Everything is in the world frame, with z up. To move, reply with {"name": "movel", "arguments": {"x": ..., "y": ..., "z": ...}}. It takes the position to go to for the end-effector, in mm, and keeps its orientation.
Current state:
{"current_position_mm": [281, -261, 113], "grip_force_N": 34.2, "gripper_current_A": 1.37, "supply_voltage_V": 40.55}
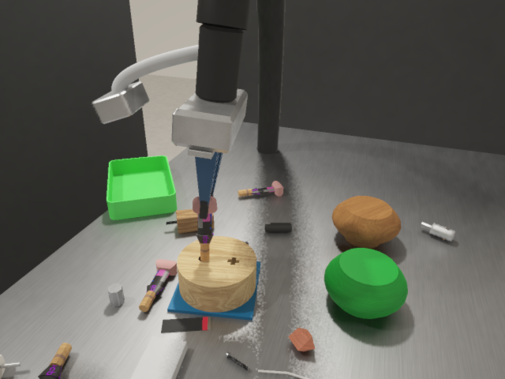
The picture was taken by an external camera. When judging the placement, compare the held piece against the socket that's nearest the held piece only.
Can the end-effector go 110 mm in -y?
{"name": "movel", "arguments": {"x": 281, "y": -371, "z": 113}}
